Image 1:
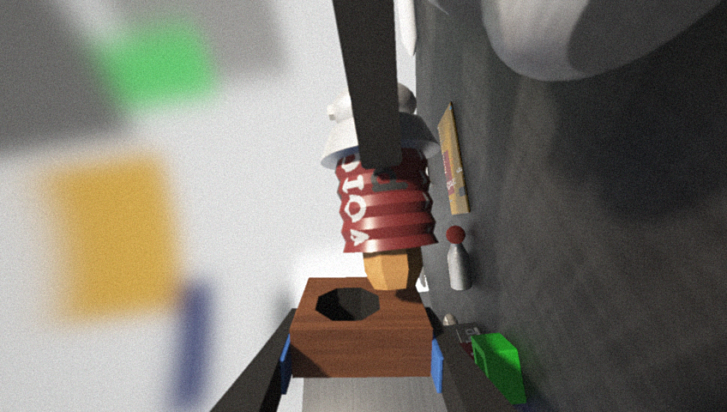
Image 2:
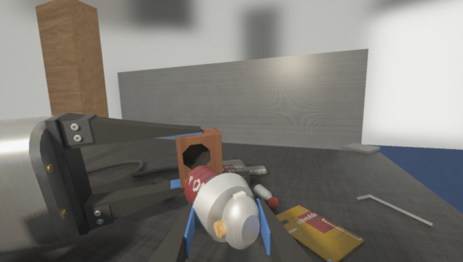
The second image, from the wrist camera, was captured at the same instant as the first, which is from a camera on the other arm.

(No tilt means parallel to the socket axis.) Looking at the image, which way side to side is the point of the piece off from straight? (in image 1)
Right
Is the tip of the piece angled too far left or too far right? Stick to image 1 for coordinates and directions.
Too far right
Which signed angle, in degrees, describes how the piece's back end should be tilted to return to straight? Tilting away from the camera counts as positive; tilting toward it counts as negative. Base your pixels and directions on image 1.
-17°
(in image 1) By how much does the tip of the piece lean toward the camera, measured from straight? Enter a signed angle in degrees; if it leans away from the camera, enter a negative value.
17°
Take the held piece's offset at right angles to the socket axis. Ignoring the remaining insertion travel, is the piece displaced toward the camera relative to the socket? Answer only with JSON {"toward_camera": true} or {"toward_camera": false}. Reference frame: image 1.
{"toward_camera": true}
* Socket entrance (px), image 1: (348, 302)
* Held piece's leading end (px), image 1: (394, 285)
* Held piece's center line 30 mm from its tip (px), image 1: (384, 198)
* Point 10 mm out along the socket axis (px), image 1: (347, 276)
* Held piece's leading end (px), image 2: (194, 180)
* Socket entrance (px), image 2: (196, 156)
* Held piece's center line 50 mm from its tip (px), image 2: (228, 210)
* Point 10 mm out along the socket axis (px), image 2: (198, 162)
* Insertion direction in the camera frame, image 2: [-0.28, -0.27, 0.92]
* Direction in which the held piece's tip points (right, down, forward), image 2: [-0.55, -0.14, 0.83]
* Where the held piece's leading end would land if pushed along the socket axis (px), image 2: (193, 175)
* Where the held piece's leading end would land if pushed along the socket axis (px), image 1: (394, 308)
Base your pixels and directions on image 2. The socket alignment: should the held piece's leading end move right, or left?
Right
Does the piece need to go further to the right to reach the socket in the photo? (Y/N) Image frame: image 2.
Y
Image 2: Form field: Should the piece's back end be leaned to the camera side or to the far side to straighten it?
The back end should be leaned 3° to the far side.
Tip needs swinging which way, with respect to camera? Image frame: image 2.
Toward the camera.
